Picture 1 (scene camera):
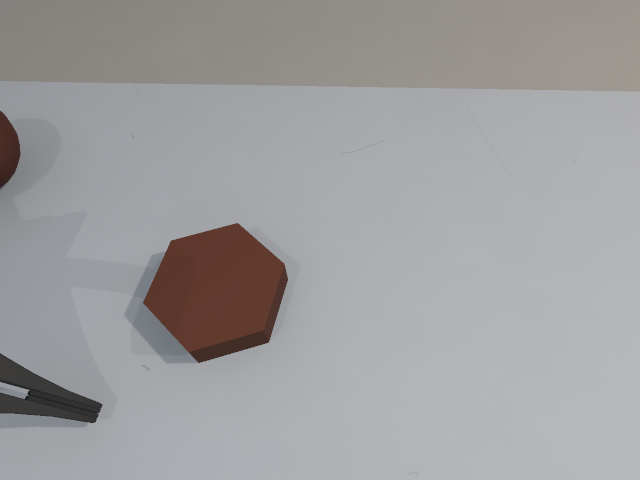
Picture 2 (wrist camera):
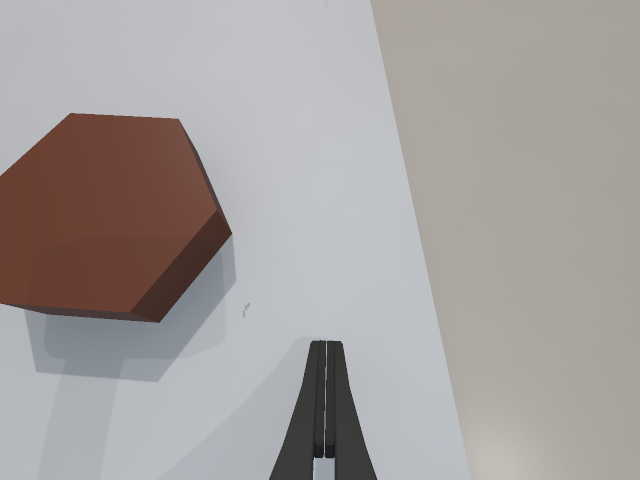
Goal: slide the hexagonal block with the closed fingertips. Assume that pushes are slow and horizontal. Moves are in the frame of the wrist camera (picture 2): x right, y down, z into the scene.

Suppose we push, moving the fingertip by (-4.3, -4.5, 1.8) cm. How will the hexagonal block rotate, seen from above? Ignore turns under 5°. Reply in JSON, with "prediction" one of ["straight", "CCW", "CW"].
{"prediction": "CCW"}
